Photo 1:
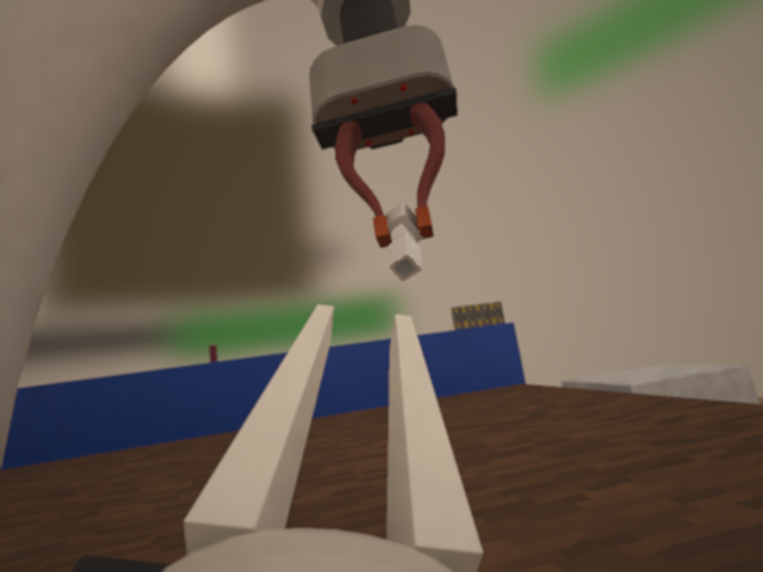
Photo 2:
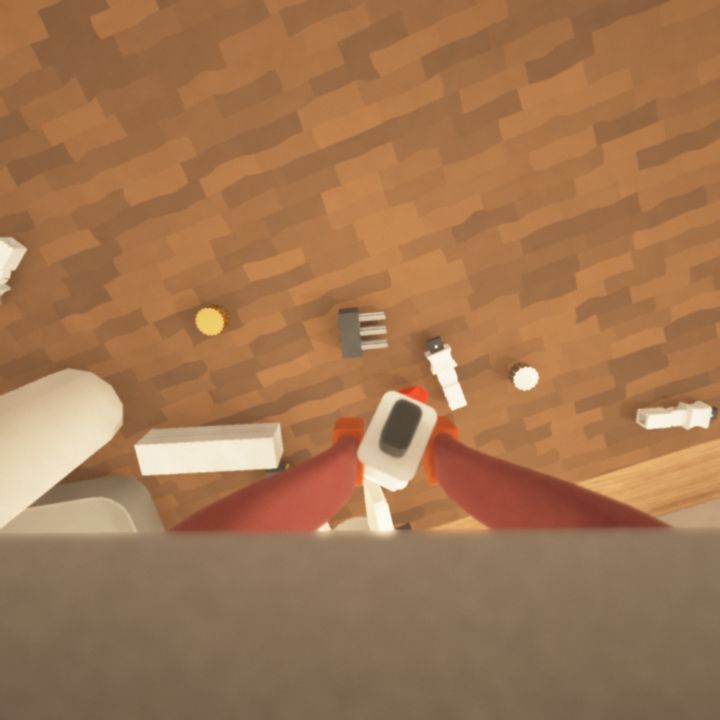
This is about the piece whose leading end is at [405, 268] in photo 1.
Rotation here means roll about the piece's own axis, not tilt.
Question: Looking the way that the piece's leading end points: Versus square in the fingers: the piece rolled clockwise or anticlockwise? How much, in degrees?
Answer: 26° clockwise
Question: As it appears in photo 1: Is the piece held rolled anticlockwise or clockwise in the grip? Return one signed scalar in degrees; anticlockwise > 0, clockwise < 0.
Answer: 26
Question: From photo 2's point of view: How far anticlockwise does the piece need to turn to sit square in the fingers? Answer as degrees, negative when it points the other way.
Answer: 26
